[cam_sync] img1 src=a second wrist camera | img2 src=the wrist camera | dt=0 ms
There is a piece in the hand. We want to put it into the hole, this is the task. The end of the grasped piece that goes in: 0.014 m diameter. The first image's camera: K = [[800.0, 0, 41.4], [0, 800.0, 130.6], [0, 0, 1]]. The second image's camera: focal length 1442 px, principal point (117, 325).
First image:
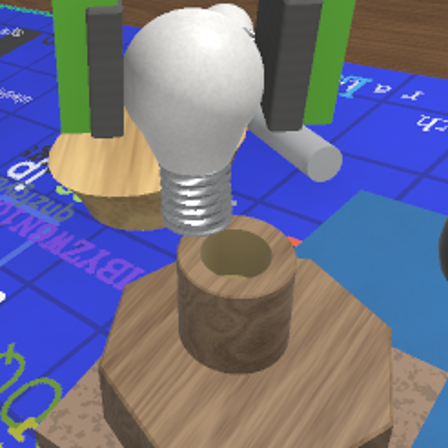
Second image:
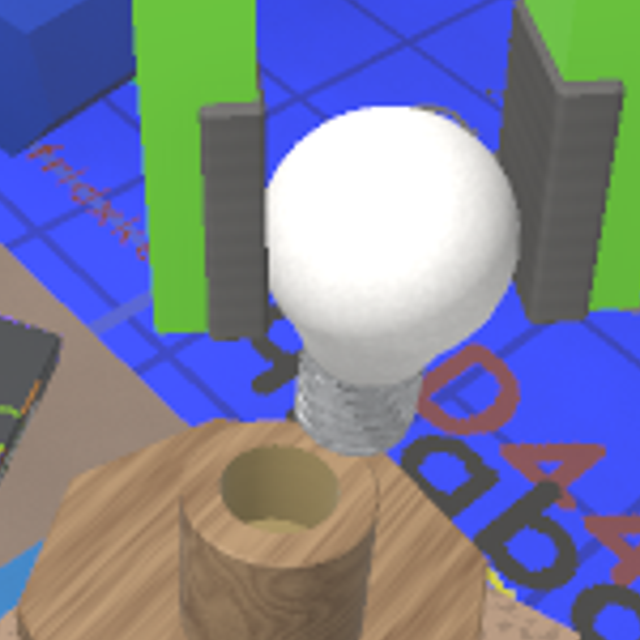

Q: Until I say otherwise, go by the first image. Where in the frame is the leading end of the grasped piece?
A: (196, 218)

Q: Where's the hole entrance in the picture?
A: (235, 253)

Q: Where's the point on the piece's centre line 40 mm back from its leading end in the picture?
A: (188, 27)

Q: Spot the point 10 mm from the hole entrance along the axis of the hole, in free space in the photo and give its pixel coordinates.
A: (237, 217)

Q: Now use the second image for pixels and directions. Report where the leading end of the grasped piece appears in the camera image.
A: (352, 411)

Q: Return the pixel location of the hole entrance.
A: (279, 487)

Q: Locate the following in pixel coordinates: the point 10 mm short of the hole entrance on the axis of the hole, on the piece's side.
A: (283, 429)

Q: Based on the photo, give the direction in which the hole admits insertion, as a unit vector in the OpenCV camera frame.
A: [0.03, 0.75, 0.66]

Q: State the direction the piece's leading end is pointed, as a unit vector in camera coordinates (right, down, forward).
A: [0.01, 0.63, 0.77]

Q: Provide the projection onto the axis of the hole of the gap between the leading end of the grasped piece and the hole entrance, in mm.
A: 12 mm

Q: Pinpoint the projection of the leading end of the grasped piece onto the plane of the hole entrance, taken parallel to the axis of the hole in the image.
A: (345, 478)

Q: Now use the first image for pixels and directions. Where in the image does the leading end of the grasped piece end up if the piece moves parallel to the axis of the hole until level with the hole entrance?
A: (197, 260)

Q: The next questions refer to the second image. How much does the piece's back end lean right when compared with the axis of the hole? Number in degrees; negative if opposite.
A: 2

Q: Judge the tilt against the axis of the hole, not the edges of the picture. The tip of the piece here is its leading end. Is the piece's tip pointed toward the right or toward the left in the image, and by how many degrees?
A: Toward the left, 2°

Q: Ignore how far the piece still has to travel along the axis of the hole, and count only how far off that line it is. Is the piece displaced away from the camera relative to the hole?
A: Yes

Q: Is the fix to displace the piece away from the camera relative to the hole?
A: No

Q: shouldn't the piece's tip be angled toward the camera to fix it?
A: yes

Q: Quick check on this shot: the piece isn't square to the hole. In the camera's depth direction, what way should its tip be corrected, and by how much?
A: Toward the camera, 9°

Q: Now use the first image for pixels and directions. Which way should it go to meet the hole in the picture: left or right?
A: Right

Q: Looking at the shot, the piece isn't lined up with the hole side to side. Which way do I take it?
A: Right

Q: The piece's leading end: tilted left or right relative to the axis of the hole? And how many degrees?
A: Right, 2°

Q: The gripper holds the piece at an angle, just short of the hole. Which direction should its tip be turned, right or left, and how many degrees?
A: Left, 2 degrees
